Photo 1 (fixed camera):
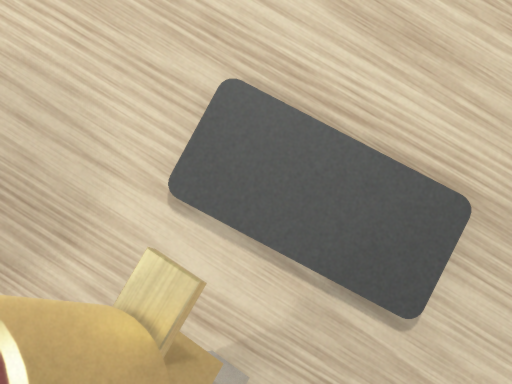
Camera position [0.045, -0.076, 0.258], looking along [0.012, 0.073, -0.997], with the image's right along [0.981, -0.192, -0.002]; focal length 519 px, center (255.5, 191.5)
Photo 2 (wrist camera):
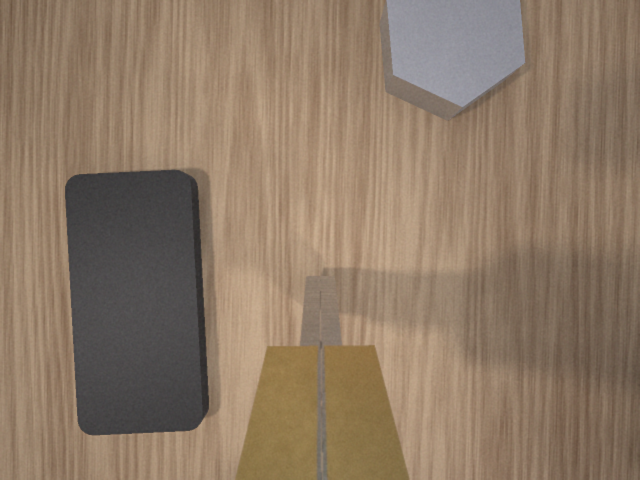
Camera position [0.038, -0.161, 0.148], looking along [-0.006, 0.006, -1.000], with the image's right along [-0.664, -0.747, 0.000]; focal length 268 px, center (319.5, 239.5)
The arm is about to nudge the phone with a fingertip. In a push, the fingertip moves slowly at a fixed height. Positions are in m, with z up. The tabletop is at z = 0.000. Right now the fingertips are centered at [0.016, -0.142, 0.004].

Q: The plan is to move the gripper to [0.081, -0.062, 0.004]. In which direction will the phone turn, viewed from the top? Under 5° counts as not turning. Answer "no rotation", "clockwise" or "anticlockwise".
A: no rotation

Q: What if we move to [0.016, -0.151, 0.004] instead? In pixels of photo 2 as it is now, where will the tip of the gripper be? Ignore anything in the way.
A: [333, 281]

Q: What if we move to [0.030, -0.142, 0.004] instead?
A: [302, 272]

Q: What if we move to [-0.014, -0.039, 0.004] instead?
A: [215, 460]
